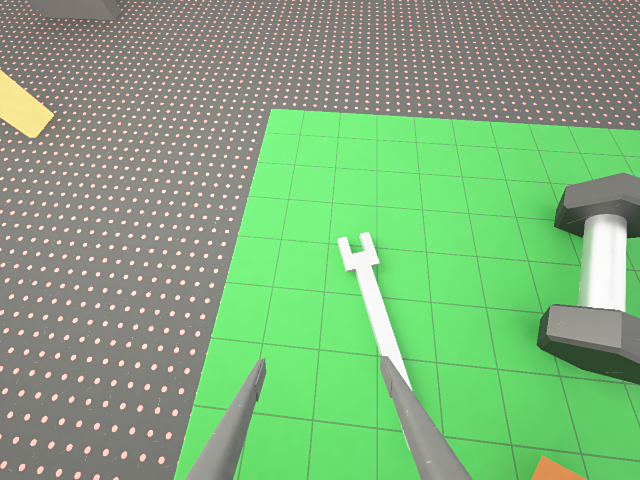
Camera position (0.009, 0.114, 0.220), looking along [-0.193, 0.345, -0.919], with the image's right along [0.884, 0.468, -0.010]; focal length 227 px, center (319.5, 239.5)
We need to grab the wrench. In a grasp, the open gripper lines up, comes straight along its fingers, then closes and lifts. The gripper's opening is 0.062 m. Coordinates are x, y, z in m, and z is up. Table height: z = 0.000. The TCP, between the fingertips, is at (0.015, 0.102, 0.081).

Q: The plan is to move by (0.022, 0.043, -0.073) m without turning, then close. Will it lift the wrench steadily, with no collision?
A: Yes
